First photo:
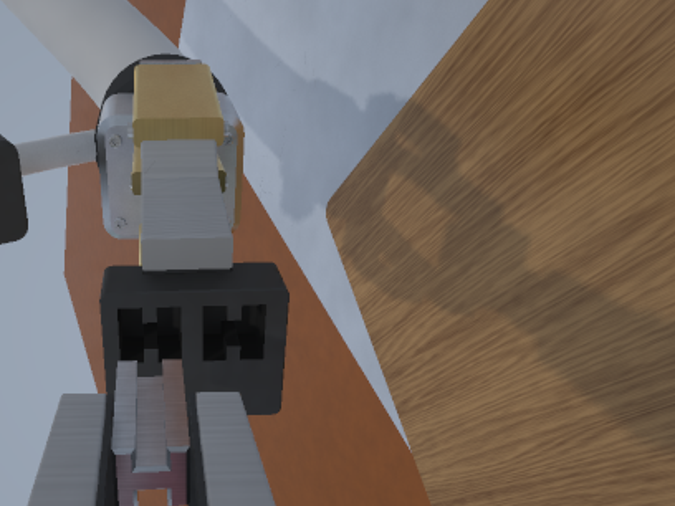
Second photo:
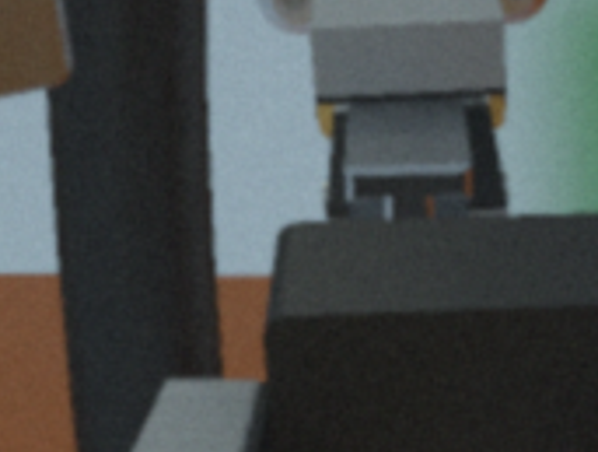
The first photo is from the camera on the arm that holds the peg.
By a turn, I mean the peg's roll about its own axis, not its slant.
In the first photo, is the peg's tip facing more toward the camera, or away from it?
away
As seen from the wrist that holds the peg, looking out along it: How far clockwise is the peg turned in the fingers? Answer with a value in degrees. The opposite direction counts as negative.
-1.5
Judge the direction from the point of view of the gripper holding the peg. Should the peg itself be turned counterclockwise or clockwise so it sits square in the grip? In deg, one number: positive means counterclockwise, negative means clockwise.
-1.5
